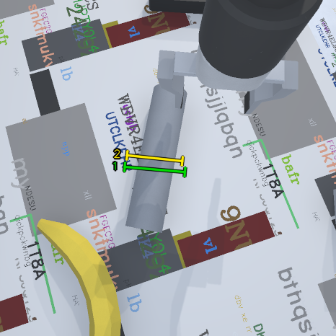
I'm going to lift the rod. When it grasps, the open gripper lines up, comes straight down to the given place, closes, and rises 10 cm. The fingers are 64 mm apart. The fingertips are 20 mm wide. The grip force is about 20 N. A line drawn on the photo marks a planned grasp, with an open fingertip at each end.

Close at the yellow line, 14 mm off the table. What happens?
It's held firmly, and lifts cleanly.
